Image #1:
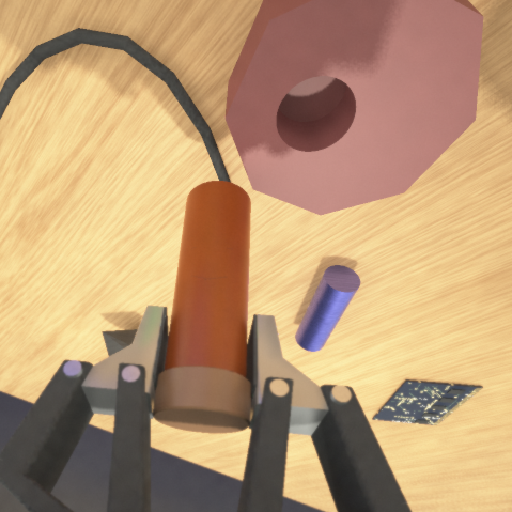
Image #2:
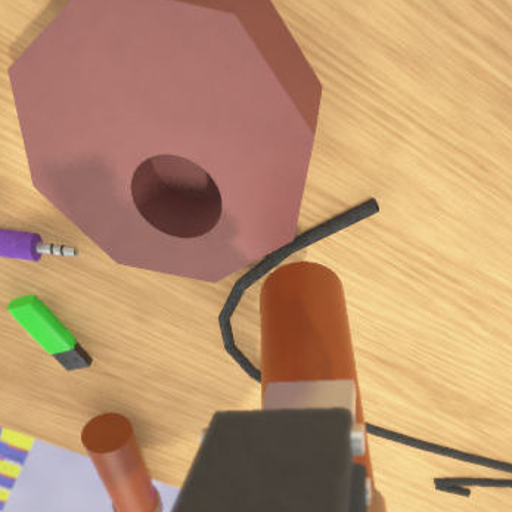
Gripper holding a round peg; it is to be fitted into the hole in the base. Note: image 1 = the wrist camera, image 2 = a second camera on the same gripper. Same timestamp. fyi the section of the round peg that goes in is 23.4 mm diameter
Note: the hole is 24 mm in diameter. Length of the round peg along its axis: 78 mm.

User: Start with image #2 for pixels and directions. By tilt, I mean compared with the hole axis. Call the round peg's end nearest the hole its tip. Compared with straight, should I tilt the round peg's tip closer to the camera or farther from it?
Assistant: Closer to the camera.
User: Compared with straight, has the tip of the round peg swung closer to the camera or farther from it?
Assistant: farther
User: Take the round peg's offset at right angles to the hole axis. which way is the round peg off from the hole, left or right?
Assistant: right
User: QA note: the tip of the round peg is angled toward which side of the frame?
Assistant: Left
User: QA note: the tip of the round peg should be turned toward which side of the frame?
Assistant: Right
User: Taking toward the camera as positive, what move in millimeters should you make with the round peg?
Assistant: 12.3 mm
